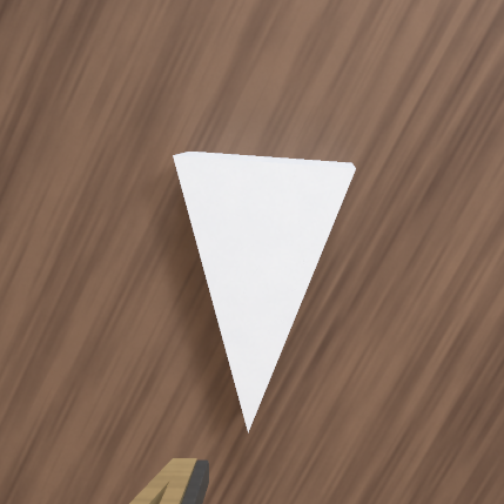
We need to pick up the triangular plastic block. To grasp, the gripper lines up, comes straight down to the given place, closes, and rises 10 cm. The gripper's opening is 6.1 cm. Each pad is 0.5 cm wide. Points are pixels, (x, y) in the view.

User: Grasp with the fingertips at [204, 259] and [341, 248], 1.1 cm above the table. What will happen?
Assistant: It's held firmly, and lifts cleanly.
